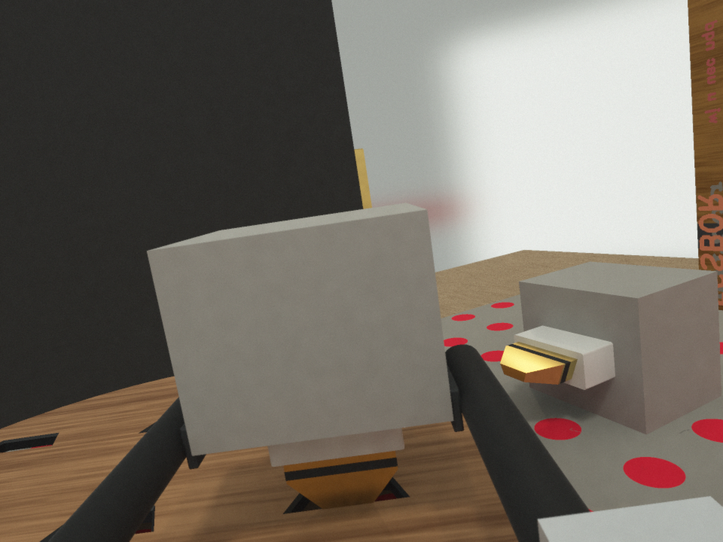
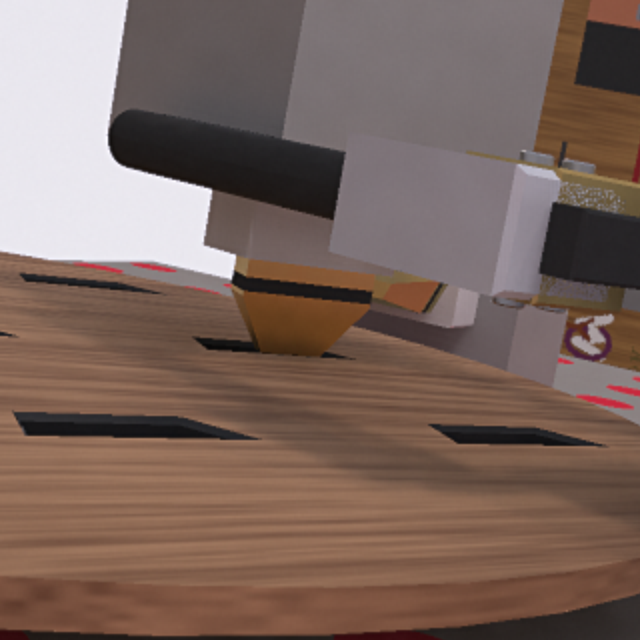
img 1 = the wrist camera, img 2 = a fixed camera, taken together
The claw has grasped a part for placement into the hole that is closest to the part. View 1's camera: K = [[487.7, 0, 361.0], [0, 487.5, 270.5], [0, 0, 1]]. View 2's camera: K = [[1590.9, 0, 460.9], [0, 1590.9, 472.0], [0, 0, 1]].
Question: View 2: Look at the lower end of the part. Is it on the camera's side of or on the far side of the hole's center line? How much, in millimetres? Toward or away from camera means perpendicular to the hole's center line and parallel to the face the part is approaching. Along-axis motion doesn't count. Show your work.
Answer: View 2: bottom at [284, 352], hole at [266, 347]
View 1: bottom at [348, 501], hole at [346, 491]
Let g be the gap along the axis, d the offset away from view 2's camera, and s the offset to the right in view 2
s ≈ 3.6 mm
In view 2 it looks -0.3 mm out along the axis: 0.99 g + 0.14 d = -0.3
In view 1 it looks 0.0 mm across the axis (right is positive): 0.73 d + 0.69 s = 0.0
Solving: g = 0.2 mm, d = -3.4 mm
=> camera's side, 3.4 mm

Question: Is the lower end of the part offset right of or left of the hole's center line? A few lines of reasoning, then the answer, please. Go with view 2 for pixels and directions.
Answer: Bottom at [284, 352], hole at [266, 347]
Gap along the axis ≈ 0.2 mm
Pushed straight in, it lands at [284, 353]
Its miss has a component of 18.8 px right
Scale that way ≈ 5.29 px/mm
Offset = 18.8 / 5.29 = 3.6 mm
=> right

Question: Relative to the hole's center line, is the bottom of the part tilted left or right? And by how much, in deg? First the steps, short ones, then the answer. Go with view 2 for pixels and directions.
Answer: Bottom at [284, 352]
50 mm back along its center line: [331, 86]
If it were straight, that would be at [330, 86]
The difference has a component of 1.5 px right
At about 5.49 px/mm, that's 1.5 / 5.49 = 0.3 mm
Its upper end leans asin(0.3 / 50) = 0° that way
=> 0°
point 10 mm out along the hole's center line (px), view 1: [341, 460]
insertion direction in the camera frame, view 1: [0.15, 0.98, 0.16]
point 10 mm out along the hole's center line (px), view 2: [274, 296]
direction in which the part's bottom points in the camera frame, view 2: [-0.19, 0.96, 0.19]
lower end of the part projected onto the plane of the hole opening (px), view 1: [348, 502]
